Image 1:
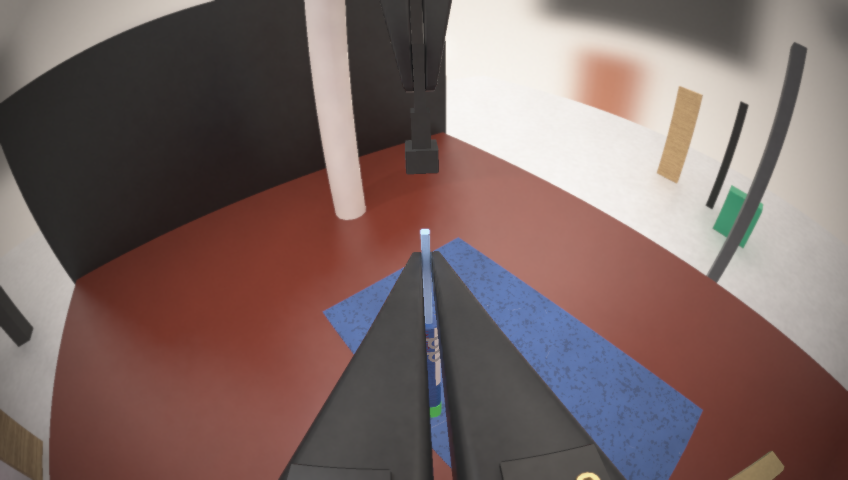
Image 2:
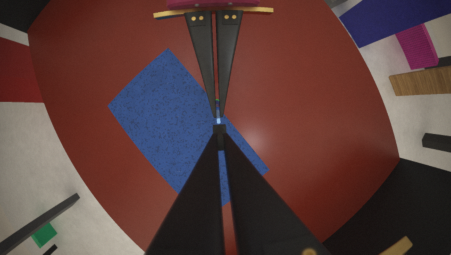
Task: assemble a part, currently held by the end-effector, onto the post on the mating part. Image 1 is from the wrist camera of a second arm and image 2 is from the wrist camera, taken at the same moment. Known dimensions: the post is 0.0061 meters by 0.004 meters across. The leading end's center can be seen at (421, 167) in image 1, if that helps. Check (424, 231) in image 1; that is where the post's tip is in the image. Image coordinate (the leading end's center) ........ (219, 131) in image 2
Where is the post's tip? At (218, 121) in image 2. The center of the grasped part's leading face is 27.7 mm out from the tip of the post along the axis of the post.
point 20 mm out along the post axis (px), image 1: (423, 187)
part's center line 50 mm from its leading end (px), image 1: (417, 45)
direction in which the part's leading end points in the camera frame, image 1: [0.03, 0.83, 0.56]
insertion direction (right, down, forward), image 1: [0.04, 0.90, 0.43]
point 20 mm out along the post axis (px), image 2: (219, 126)
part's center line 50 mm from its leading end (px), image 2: (220, 143)
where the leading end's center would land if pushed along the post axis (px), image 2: (218, 124)
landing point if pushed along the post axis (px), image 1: (424, 228)
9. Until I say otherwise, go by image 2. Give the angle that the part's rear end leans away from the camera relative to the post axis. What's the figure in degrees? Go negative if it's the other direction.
-9
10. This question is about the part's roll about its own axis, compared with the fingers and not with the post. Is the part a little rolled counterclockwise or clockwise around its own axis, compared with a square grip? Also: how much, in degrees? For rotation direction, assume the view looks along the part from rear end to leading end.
0°
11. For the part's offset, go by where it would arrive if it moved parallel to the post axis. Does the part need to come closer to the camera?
Yes.
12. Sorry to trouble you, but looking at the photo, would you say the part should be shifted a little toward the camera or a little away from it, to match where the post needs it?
toward
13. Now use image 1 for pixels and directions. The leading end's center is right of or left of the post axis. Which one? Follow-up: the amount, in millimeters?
left, 0.1 mm
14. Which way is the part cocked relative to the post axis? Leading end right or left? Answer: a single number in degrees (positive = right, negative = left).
0
